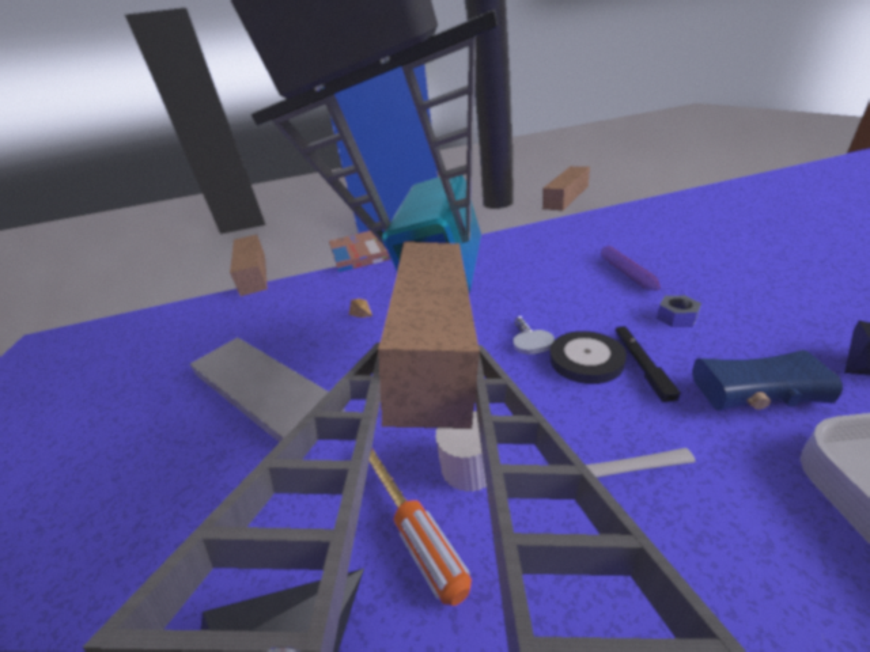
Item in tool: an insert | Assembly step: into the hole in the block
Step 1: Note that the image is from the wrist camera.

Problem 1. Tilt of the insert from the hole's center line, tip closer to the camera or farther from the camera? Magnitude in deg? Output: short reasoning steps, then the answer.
Tip at [431, 269]
50 mm back along its center line: [430, 306]
If it were straight, that would be at [411, 325]
The difference has a component of 21.5 px closer to the camera
At about 1.71 px/mm, that's 21.5 / 1.71 = 12.6 mm
Its back end leans asin(12.6 / 50) = 15° that way, so its tip points farther from the camera
Answer: 15° farther
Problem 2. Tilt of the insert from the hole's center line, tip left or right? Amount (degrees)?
6° left
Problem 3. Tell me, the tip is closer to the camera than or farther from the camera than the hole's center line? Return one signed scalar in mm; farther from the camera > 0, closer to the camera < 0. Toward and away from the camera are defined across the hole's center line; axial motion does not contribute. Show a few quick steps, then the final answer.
Tip at [431, 269], hole at [426, 263]
Gap along the axis ≈ 8.8 mm
Pushed straight in, it lands at [434, 261]
Its miss has a component of 4.3 px closer to the camera
Scale that way ≈ 1.5 px/mm
Offset = 4.3 / 1.5 = 2.9 mm
Answer: -2.9
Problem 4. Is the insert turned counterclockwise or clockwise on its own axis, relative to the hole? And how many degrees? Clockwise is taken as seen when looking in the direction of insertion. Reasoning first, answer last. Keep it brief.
Across its tip, its midline runs from [404, 268] to [457, 270]
Matched to the hole, that would run from [406, 277] to [456, 261]
So it's rolled about 20° clockwise
Answer: 20° clockwise
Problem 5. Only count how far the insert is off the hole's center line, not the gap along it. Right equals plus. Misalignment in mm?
3.8 mm
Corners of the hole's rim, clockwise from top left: [391, 245], [443, 232], [459, 280], [411, 289]
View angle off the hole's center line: 32°
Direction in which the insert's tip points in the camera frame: [0.00, -0.46, 0.89]
